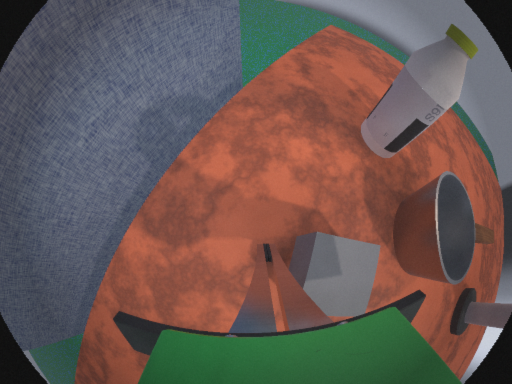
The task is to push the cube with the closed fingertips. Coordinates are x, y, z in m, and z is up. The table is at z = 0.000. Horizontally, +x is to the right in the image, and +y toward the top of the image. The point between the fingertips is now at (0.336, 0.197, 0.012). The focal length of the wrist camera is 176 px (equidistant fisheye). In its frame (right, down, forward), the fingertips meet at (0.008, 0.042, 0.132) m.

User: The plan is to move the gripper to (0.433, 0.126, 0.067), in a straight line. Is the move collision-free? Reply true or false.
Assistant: false

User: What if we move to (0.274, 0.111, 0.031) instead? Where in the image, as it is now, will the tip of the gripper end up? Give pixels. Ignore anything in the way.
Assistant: (185, 348)

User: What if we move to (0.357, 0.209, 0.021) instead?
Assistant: (295, 228)
